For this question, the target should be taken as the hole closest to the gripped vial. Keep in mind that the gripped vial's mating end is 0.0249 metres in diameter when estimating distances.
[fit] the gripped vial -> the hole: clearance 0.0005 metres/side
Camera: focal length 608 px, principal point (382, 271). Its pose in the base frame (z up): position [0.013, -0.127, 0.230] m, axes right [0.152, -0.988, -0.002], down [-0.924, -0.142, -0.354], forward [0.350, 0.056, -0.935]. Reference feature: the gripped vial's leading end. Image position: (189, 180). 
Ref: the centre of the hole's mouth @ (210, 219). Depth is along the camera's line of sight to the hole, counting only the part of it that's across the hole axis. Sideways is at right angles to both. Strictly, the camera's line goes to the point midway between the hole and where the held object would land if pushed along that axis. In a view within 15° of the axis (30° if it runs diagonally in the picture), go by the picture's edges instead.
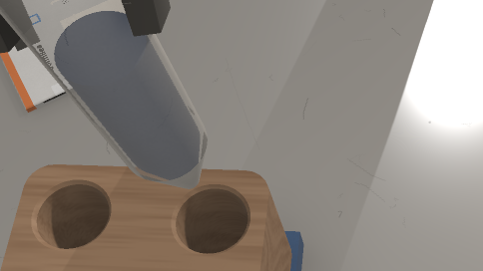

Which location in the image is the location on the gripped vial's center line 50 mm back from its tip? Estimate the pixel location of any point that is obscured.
(125, 84)
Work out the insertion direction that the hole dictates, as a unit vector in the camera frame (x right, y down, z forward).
[0.00, 0.35, 0.94]
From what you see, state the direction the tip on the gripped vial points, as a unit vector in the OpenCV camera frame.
[0.03, 0.34, 0.94]
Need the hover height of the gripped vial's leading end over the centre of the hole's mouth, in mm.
21.1 mm
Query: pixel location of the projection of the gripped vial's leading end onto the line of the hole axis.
(193, 190)
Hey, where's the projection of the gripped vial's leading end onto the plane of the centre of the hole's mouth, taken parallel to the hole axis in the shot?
(207, 209)
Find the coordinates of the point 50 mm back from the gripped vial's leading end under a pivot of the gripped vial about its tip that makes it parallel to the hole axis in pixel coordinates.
(130, 82)
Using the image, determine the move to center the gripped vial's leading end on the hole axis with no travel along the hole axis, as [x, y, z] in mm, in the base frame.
[-3.5, -2.3, 0.0]
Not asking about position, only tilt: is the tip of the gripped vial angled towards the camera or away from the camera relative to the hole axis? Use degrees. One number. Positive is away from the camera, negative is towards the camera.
0
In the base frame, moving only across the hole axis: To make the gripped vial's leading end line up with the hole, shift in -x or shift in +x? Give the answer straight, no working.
-x
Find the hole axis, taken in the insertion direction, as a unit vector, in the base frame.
[0.00, 0.00, -1.00]
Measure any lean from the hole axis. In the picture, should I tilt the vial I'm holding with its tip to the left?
Yes
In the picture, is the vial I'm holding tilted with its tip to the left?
No
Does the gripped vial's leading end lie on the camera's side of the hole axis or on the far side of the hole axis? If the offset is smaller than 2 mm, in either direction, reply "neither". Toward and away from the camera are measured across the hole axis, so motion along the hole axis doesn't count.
Far side
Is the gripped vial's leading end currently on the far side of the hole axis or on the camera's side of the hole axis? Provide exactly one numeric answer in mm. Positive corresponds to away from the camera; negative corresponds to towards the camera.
4.1
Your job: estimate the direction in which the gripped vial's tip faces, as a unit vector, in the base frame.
[0.02, -0.02, -1.00]
